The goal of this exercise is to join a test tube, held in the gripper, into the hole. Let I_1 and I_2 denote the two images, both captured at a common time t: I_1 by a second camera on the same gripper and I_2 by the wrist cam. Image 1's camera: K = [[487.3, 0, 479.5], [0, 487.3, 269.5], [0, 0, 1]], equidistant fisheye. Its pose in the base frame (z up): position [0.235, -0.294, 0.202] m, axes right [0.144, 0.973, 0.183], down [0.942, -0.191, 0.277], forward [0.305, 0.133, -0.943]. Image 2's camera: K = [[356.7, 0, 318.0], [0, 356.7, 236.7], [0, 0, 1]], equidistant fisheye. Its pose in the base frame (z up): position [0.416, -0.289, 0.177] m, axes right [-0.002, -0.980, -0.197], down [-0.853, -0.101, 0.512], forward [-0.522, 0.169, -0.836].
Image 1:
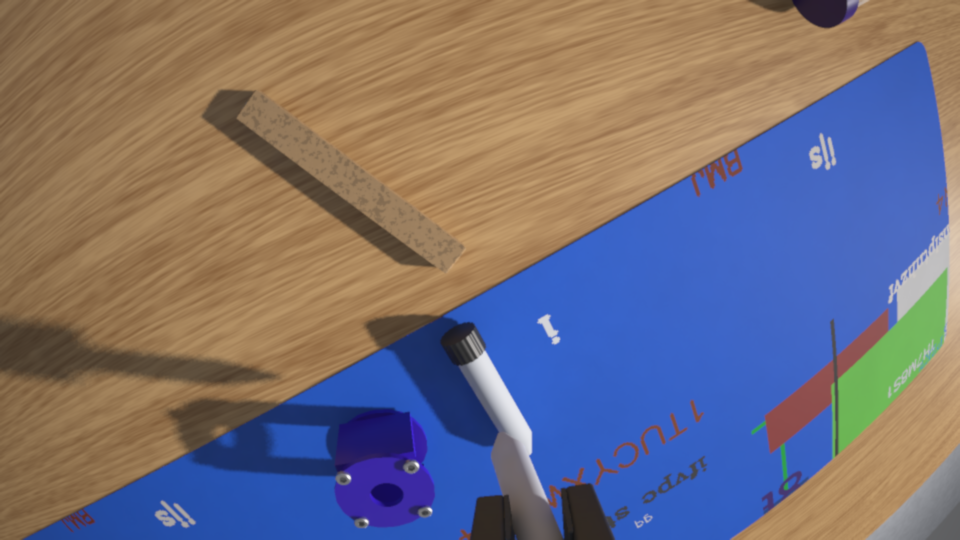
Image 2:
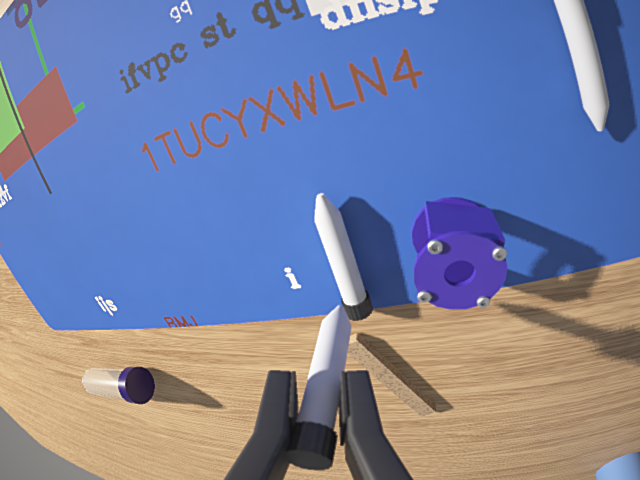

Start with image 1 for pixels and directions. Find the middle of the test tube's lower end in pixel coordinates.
(501, 435)
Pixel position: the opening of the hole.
(386, 495)
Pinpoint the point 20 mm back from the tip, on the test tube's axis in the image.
(516, 476)
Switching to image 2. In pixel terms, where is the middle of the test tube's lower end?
(340, 308)
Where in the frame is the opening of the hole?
(459, 273)
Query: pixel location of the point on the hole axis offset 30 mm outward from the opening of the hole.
(471, 337)
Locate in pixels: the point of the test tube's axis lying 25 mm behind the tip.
(329, 360)
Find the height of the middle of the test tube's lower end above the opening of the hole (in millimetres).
3.7
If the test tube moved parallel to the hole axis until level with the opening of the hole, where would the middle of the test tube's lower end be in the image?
(341, 301)
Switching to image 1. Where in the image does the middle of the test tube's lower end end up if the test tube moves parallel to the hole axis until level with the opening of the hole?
(499, 428)
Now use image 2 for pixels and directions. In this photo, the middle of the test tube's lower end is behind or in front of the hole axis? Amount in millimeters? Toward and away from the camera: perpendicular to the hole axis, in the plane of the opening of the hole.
13.5 mm behind
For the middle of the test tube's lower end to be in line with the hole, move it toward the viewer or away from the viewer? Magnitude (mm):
13.5 mm toward
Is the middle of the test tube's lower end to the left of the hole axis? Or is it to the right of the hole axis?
left
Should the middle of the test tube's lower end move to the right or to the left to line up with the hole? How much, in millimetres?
42.2 mm right
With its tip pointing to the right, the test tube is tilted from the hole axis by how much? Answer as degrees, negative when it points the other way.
-1
